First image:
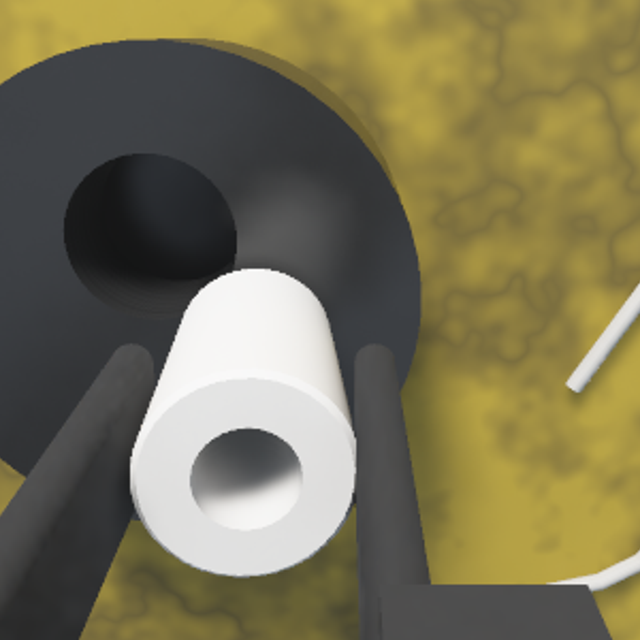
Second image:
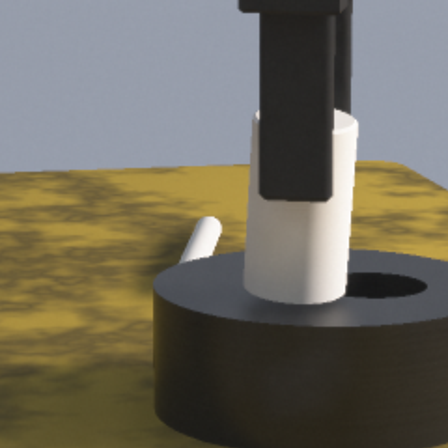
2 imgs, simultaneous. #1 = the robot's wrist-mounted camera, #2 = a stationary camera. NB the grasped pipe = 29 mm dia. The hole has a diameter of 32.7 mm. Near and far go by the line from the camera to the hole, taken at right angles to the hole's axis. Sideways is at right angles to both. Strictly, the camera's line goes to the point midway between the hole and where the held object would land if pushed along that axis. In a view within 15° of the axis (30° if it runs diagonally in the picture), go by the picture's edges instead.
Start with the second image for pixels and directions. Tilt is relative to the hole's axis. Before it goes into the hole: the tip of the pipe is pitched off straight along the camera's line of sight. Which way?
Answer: Away from the lens
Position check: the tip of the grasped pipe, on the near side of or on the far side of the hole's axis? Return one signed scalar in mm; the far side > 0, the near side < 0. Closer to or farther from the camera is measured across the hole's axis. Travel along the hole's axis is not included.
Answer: -17
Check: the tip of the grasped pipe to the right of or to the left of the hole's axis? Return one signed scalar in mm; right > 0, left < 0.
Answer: -22
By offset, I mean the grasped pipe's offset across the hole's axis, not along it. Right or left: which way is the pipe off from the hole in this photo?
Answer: It's off to the left.
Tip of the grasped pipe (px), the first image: (255, 341)
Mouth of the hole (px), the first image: (150, 239)
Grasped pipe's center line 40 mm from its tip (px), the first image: (249, 444)
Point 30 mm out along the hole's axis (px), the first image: (98, 295)
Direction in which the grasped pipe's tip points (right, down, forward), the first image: [-0.09, -0.21, 0.97]
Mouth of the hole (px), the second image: (371, 285)
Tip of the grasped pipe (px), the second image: (294, 286)
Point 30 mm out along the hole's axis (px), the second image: (373, 182)
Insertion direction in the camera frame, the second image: [-0.02, 0.95, 0.32]
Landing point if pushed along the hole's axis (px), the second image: (294, 297)
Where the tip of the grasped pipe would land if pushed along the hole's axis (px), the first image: (257, 335)
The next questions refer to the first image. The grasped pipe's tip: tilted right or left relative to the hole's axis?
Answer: Left
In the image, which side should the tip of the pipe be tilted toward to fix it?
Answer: Right
